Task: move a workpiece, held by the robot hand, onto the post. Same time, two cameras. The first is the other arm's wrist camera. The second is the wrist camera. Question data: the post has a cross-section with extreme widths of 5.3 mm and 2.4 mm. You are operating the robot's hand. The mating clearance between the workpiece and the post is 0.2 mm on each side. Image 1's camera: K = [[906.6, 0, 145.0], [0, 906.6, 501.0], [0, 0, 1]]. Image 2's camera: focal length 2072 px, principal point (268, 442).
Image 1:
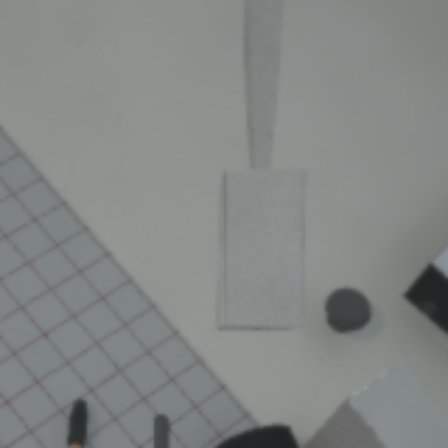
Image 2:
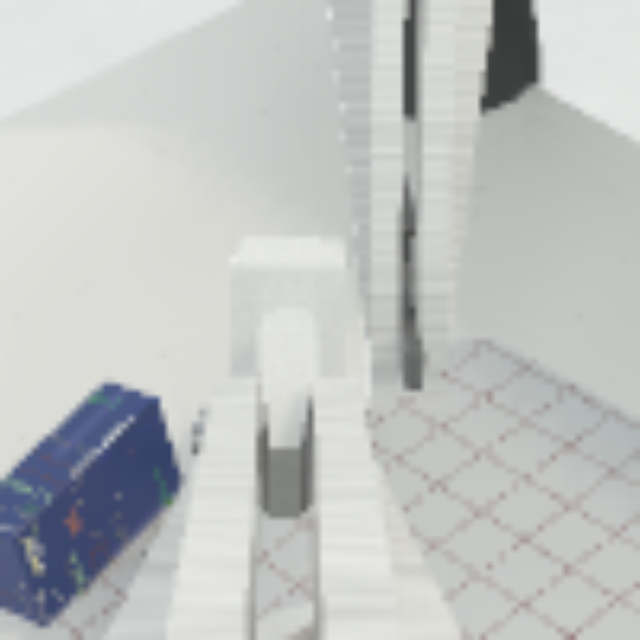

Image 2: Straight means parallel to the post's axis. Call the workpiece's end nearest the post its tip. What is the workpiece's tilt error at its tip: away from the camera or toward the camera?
The tip is off by 6° away from the camera.

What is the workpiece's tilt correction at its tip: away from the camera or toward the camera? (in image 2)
The tip needs 6° toward the camera.

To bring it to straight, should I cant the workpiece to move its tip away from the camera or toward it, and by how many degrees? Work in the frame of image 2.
Tip toward the camera, 6°

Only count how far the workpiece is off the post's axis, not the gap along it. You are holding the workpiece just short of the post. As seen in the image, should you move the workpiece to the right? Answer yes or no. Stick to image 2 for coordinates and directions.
Yes

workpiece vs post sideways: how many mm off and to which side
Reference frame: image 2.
13.4 mm, left

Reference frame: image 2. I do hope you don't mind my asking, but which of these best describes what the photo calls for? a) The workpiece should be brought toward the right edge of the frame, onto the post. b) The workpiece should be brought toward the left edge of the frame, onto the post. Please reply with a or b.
a

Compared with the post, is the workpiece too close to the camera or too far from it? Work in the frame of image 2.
Too close

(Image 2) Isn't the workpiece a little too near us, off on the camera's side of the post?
Yes

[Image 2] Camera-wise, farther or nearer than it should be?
Nearer
